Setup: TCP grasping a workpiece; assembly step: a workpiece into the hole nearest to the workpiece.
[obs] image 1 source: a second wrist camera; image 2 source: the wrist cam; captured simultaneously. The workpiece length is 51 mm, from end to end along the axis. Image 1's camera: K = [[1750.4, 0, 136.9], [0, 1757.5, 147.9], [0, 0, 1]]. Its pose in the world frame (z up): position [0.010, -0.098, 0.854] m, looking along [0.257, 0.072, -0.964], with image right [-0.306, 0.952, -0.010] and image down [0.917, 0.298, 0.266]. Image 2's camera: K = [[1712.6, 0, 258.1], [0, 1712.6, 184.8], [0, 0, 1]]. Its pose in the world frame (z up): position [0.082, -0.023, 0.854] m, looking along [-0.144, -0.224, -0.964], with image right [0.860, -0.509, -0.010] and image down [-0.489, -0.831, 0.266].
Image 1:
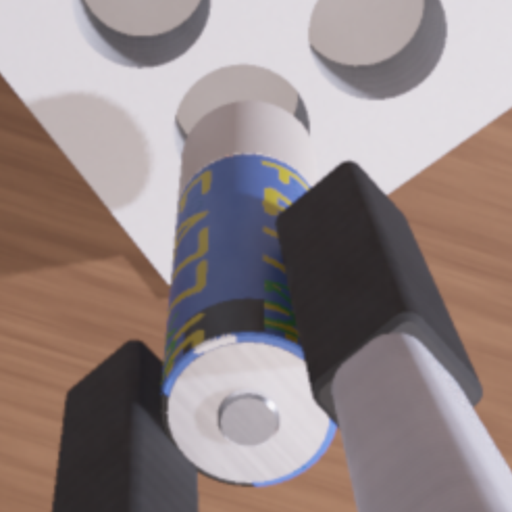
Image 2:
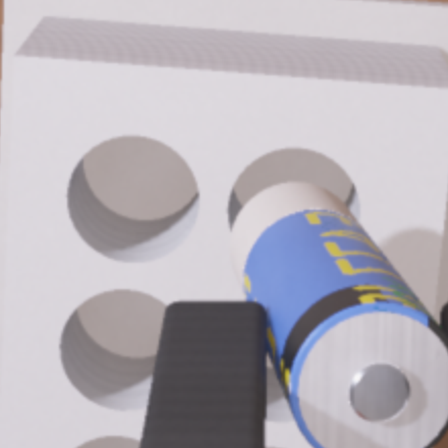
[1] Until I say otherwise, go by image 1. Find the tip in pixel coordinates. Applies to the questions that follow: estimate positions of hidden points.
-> (248, 162)
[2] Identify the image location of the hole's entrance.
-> (241, 131)
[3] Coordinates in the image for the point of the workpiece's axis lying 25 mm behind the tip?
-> (248, 270)
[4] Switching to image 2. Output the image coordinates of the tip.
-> (294, 245)
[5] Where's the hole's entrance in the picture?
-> (293, 212)
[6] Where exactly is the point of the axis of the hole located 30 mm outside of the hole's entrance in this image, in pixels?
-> (296, 296)
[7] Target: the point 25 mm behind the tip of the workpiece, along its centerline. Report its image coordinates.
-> (329, 306)
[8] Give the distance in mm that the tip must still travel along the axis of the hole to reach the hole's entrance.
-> 13 mm
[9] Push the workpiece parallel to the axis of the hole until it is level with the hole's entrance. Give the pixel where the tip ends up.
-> (293, 212)
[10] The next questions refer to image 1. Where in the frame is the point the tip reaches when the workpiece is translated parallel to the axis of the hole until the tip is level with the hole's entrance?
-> (242, 130)
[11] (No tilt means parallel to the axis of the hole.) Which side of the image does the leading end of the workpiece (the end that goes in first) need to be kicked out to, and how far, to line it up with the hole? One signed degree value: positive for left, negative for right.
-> 4.1°
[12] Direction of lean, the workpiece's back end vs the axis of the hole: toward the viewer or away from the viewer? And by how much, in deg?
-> 7.0° away
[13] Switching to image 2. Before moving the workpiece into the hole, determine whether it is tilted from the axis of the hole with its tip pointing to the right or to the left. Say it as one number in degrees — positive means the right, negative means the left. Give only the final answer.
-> -7.3
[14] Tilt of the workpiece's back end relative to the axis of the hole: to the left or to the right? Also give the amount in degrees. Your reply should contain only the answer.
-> 7.3° right
